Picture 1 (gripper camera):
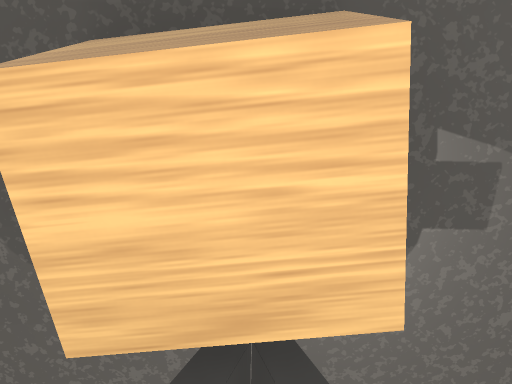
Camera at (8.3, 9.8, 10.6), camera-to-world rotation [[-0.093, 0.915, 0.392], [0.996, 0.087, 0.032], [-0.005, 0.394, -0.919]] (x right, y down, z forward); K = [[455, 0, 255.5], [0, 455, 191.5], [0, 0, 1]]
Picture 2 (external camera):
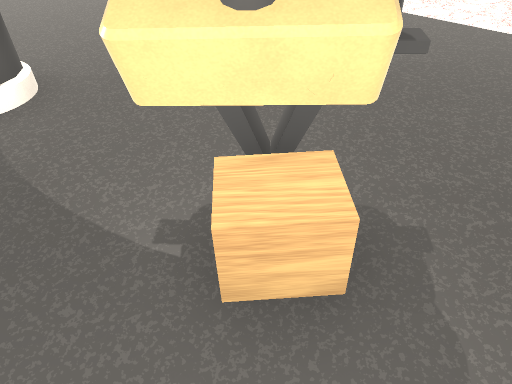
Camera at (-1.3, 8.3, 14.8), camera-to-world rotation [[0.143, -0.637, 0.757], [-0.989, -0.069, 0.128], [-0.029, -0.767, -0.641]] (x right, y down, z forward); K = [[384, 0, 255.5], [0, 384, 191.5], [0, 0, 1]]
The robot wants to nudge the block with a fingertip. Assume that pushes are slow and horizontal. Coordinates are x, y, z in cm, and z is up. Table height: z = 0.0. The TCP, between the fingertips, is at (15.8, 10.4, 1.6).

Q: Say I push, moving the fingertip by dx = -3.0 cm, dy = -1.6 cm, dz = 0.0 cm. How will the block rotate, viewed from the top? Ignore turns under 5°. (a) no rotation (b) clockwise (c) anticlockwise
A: b
